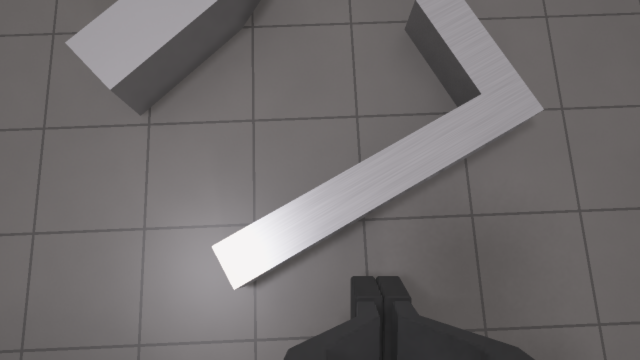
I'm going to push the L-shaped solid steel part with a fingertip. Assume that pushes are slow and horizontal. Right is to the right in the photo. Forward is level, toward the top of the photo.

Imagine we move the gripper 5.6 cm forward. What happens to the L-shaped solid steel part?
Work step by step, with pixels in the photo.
The push goes from [374, 309] to [369, 158].
In the photo, it goes mostly up.
The center of mass is at [400, 145]. Projected to the push's height, it's at [404, 140].
The push's line passes left of the center of mass.
Pushing up, left of the center of mass, turns it clockwise.
Answer: It slides, and turns clockwise by about 20° (seen from above).
